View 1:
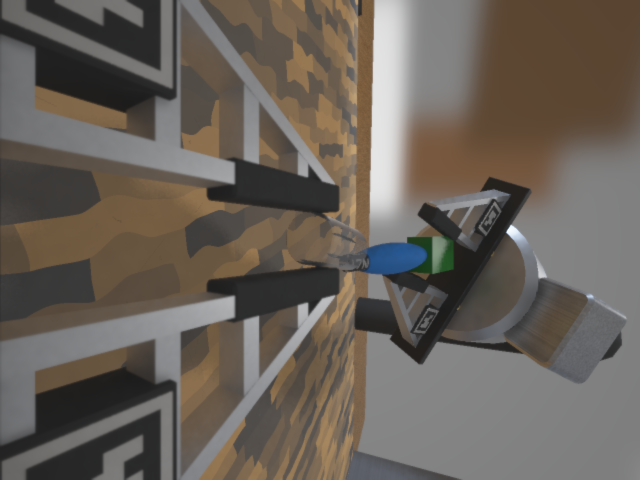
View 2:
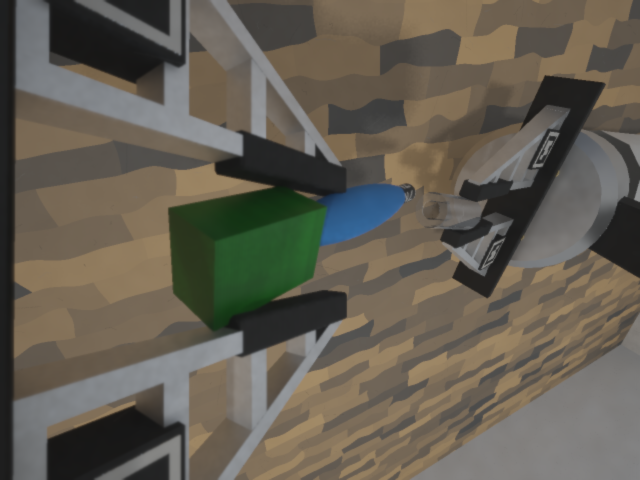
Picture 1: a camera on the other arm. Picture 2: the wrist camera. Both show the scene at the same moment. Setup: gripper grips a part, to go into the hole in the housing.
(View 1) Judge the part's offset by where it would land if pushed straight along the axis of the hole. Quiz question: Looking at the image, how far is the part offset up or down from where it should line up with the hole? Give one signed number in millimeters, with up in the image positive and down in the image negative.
-4.6 mm

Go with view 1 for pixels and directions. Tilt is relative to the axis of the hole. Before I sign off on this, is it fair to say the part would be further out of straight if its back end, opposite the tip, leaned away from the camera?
No

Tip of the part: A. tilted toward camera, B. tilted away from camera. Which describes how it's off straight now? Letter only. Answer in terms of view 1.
B

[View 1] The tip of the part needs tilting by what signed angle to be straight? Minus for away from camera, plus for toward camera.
+15.4°

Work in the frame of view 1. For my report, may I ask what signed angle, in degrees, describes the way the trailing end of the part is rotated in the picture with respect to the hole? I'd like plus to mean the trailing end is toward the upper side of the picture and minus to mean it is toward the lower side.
+11.7°

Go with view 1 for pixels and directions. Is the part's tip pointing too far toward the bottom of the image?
Yes

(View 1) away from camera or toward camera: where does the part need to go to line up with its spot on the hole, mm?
toward camera, 3.6 mm

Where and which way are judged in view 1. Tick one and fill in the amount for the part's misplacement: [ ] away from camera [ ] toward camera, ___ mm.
Away from camera, 3.6 mm

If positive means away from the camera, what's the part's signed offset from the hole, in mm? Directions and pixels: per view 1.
+3.6 mm
